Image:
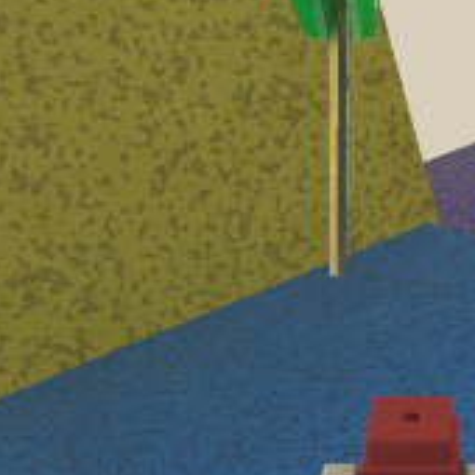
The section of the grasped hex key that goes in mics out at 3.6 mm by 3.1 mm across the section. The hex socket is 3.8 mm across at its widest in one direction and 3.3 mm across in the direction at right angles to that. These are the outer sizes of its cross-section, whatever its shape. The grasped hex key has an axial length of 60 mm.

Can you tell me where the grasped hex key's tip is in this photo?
(338, 274)
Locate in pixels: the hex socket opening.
(411, 417)
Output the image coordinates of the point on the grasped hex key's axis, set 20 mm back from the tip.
(338, 172)
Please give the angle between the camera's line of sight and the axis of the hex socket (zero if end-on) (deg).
58
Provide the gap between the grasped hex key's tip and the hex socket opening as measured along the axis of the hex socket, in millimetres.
23.4
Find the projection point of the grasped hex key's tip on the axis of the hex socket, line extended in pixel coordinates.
(409, 305)
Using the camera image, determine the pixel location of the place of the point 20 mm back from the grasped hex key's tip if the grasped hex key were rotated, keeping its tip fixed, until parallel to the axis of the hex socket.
(331, 171)
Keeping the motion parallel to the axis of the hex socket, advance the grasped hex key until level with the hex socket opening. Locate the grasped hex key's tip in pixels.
(344, 379)
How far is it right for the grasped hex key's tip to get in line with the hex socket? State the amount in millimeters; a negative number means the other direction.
13.0
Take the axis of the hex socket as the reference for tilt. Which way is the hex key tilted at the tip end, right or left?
Left
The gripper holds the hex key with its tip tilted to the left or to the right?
The tip is tilted to the left.
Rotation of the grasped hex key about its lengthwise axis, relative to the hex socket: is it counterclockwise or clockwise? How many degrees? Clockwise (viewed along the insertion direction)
Unclear from this view: probably between 16 degrees clockwise and 49 degrees counterclockwise. I'd look again from closer, or from another side.
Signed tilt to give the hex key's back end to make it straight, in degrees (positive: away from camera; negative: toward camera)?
+2°
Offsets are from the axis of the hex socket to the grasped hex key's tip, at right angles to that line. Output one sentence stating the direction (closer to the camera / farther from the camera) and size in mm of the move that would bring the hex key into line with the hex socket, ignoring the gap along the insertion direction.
Move it 15.9 mm closer to the camera.
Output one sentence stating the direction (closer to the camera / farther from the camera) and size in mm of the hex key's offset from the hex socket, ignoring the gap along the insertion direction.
The hex key is 15.9 mm farther from the camera.
